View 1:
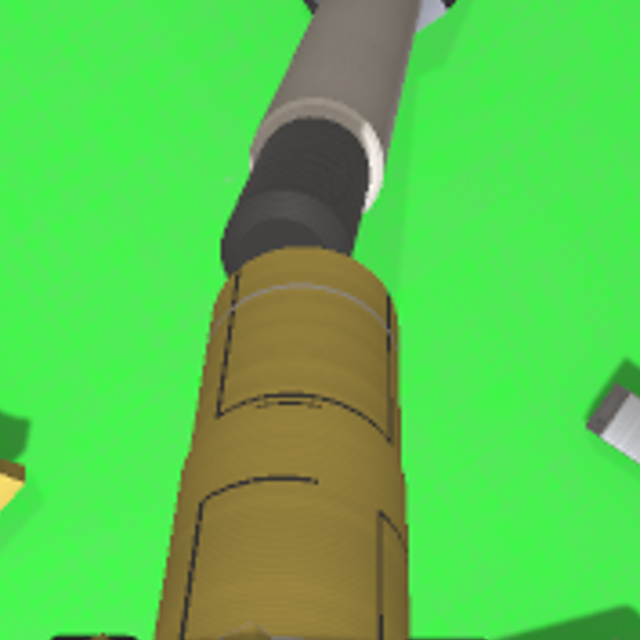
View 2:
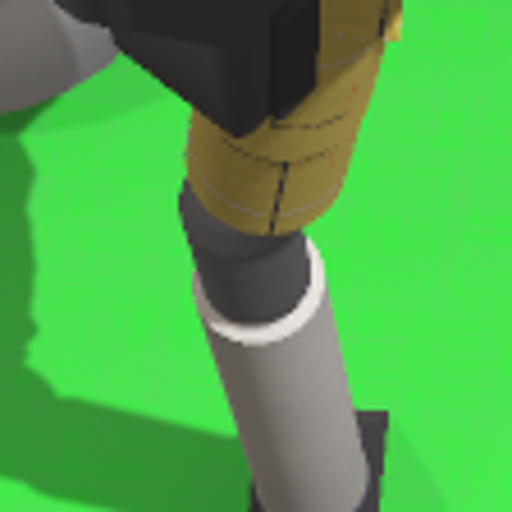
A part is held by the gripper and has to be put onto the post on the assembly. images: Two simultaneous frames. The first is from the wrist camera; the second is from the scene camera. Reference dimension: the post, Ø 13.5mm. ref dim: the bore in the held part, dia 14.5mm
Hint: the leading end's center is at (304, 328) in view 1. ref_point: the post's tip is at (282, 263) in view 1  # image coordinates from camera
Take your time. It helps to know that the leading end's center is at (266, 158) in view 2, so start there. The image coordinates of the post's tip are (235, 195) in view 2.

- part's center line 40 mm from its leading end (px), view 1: (283, 625)
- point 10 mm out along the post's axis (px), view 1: (267, 304)
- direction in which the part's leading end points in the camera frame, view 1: [0.06, -0.68, 0.73]
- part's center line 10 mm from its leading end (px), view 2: (273, 126)
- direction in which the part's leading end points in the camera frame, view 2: [-0.23, 0.39, 0.89]
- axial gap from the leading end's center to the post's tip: 8.8 mm
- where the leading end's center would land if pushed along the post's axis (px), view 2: (273, 187)
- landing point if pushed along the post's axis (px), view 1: (315, 290)

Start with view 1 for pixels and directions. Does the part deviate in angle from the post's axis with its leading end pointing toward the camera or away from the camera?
toward

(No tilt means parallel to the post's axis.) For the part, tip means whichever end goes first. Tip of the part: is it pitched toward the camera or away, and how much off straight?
Toward, 6°

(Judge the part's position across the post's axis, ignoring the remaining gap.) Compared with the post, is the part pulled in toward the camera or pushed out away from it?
Pushed out

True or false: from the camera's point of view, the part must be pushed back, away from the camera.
False

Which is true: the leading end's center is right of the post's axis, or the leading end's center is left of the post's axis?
right

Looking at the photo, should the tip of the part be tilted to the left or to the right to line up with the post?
To the right.

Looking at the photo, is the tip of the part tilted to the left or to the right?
To the left.

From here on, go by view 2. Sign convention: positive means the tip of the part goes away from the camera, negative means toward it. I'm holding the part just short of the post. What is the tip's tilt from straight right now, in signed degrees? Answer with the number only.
3
